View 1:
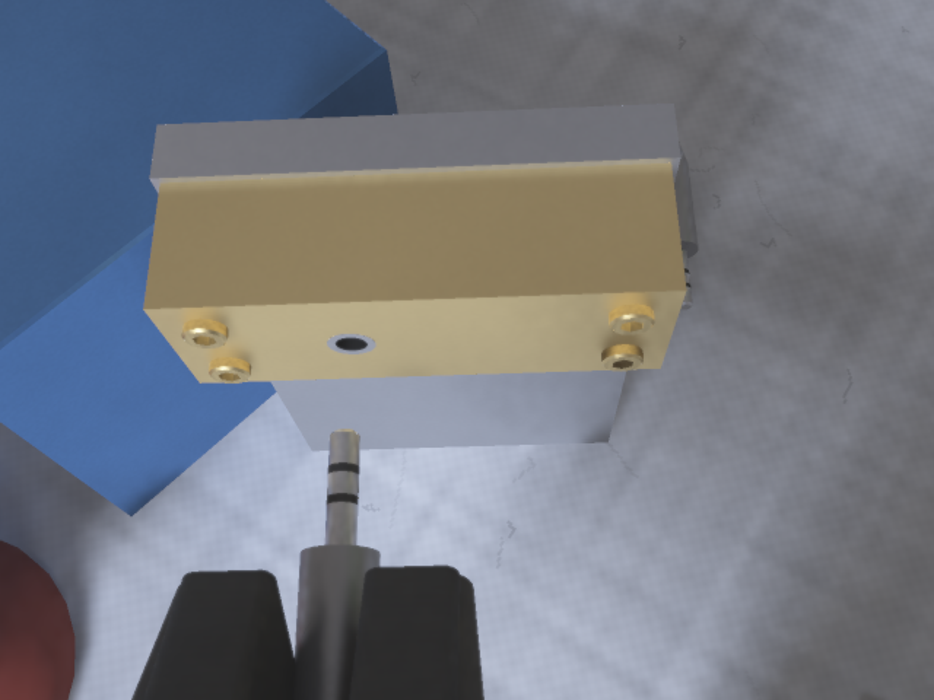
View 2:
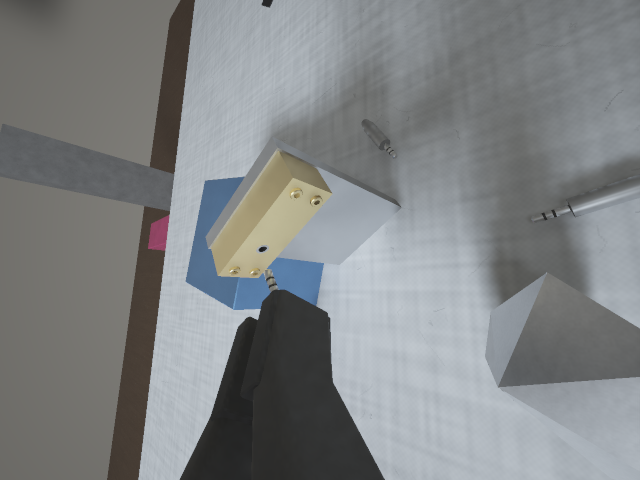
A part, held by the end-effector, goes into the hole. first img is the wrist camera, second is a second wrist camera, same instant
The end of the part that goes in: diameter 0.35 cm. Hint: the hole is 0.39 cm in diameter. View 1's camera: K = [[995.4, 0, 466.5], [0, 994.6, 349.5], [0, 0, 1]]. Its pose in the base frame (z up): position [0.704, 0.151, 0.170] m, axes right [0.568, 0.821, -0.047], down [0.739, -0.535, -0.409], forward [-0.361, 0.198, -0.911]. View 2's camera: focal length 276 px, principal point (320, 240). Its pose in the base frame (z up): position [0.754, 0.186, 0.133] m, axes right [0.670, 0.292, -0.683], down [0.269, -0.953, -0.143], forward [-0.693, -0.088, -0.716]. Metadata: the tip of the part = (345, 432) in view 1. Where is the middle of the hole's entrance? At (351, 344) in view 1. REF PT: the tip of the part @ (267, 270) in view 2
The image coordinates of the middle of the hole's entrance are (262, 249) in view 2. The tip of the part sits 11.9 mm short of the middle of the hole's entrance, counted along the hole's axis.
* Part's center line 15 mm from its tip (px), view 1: (340, 562)
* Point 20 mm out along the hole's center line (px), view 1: (345, 505)
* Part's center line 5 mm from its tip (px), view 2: (270, 280)
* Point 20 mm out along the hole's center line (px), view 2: (276, 286)
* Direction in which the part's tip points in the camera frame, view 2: [-0.39, -0.75, 0.53]
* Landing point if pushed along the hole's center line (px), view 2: (259, 248)
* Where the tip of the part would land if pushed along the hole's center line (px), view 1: (348, 338)
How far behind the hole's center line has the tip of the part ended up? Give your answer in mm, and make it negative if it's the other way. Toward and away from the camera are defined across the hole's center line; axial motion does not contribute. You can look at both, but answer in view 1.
-1.7
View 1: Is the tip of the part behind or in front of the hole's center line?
In front
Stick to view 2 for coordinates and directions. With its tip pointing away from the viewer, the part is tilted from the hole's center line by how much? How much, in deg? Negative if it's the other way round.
0
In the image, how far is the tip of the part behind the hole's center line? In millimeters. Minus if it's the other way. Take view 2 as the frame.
-1.1
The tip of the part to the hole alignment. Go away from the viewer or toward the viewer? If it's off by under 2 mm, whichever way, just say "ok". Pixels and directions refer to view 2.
ok
